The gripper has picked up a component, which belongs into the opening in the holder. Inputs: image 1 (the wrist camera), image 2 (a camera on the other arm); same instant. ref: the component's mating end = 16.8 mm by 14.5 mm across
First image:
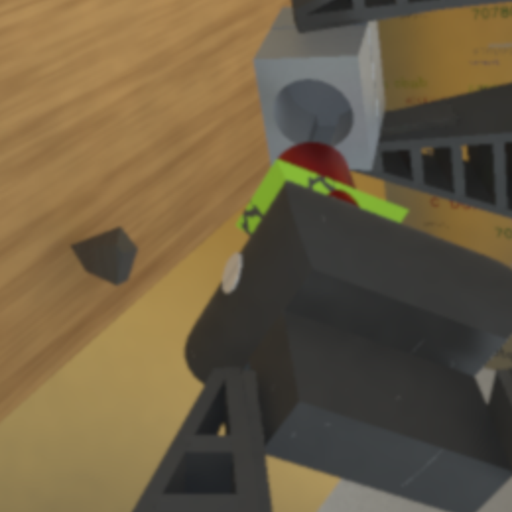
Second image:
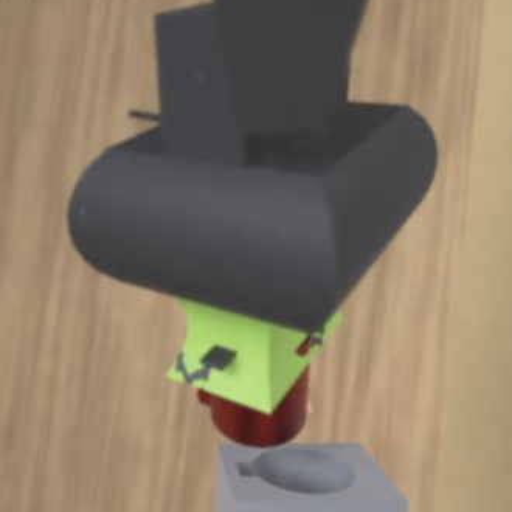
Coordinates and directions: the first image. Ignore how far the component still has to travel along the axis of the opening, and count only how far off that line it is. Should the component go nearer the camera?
Yes

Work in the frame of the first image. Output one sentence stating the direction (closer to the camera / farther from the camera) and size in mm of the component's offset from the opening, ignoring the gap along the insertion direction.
The component is 6.8 mm farther from the camera.

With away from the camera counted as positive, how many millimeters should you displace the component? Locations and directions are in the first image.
-6.8 mm

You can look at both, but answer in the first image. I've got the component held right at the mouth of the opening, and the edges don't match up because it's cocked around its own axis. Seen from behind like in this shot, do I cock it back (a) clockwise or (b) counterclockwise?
b

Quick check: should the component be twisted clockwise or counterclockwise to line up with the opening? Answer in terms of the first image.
counterclockwise

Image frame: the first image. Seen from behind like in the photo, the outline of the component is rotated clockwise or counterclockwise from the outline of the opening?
clockwise

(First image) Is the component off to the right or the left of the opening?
It's off to the right.

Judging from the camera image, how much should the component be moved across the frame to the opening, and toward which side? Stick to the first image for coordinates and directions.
2.8 mm toward the left

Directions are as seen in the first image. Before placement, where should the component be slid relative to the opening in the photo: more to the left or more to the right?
It should be slid more to the left.

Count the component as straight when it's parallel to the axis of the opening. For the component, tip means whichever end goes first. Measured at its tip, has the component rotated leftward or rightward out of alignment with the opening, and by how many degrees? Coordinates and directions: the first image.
Leftward, 19°

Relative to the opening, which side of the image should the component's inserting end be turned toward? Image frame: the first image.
Right
